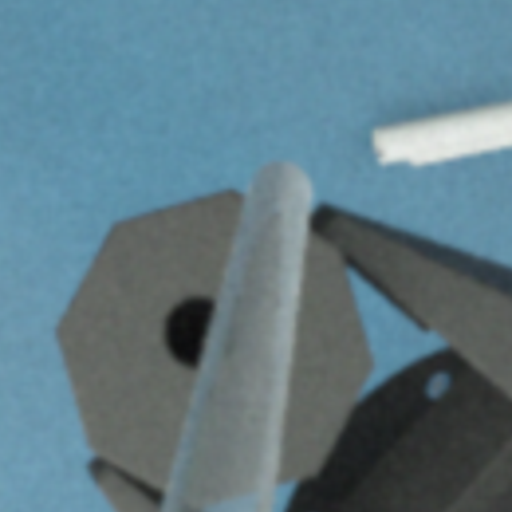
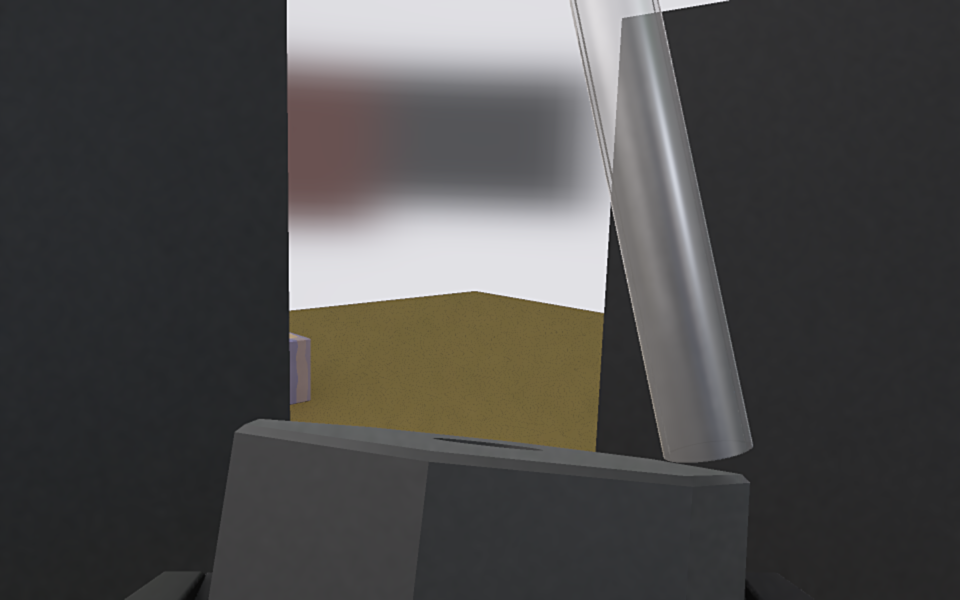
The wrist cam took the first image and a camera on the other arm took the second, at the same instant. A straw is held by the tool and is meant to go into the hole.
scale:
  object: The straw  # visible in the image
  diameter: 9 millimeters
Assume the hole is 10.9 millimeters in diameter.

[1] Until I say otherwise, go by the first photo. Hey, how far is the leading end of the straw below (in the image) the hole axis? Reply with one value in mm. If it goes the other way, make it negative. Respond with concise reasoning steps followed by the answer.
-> Tip at x=279, y=191, hole at x=199, y=332
Gap along the axis ≈ 1.6 mm
Pushed straight in, it lands at x=278, y=192
Its miss has a component of 140.5 px toward the top of the picture
Scale that way ≈ 6.87 px/mm
Offset = 140.5 / 6.87 = 20.5 mm
Answer: -20.5
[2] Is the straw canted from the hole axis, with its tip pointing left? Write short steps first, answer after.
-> Tip at x=279, y=191
50 mm back along its center line: x=260, y=291
If it were straight, that would be at x=306, y=159
The difference has a component of 45.7 px left
At about 8.52 px/mm, that's 45.7 / 8.52 = 5.4 mm
Its rear end leans asin(5.4 / 50) = 6° that way, so its tip points right
Answer: No
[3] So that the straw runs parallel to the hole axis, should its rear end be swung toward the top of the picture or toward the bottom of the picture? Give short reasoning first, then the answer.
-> Tip at x=279, y=191
50 mm back along its center line: x=260, y=291
If it were straight, that would be at x=306, y=159
The difference has a component of 130.9 px toward the bottom of the picture
At about 8.5 px/mm, that's 130.9 / 8.5 = 15.4 mm
Its rear end leans asin(15.4 / 50) = 18° that way, so its tip points toward the top of the picture
Answer: Up
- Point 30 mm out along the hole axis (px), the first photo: x=204, y=333
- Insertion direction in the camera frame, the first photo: [0.02, 0.05, 1.00]
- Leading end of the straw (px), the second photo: x=707, y=450
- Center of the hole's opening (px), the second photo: x=487, y=444
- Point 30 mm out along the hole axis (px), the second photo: x=517, y=152
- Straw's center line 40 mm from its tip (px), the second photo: x=629, y=78
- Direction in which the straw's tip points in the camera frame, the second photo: [0.20, 0.98, -0.03]
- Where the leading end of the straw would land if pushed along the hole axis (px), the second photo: x=706, y=466
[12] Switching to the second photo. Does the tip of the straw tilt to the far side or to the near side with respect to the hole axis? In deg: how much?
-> Far side, 10 deg
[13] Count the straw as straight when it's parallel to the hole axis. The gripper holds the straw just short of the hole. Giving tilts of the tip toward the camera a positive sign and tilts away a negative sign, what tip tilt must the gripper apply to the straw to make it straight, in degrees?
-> +10°
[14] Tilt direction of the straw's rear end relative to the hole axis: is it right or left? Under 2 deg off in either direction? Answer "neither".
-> Left
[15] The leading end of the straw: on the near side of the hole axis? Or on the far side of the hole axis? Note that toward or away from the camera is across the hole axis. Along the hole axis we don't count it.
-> Far side
